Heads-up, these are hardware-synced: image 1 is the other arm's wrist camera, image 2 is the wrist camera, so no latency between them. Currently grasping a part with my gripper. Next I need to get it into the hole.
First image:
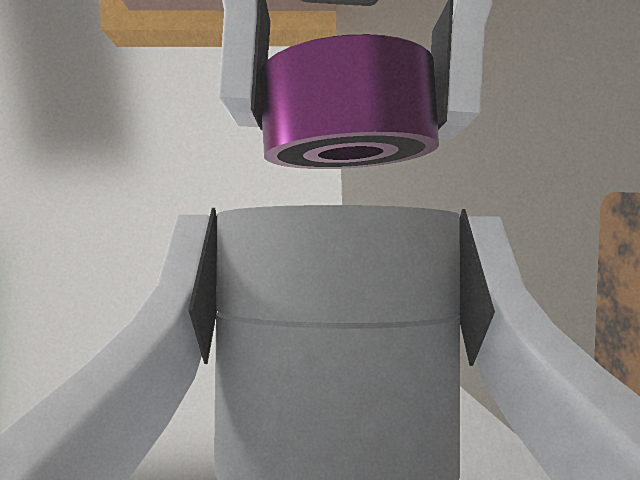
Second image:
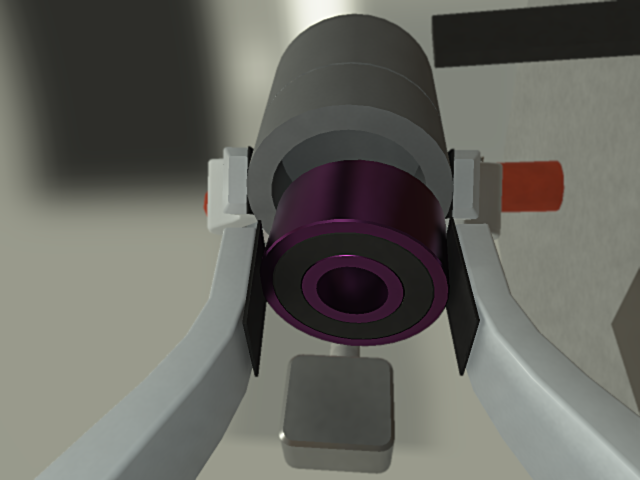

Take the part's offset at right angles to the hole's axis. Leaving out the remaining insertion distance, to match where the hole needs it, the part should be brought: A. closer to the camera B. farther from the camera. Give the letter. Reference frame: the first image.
A
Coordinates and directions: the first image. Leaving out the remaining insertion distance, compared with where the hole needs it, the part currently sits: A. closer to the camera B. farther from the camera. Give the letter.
B
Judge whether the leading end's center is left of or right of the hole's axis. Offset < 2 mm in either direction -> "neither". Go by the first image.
right
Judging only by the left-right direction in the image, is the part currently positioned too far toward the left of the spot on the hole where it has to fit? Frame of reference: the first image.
No
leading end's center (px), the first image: (350, 153)
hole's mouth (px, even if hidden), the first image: (337, 216)
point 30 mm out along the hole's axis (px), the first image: (338, 59)
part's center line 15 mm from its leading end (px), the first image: (346, 76)
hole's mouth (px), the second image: (348, 196)
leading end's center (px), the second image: (359, 229)
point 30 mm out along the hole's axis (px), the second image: (343, 304)
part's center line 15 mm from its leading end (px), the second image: (352, 286)
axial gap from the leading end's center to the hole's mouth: 12.4 mm
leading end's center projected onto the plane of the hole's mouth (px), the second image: (359, 190)
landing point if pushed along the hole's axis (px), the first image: (350, 217)
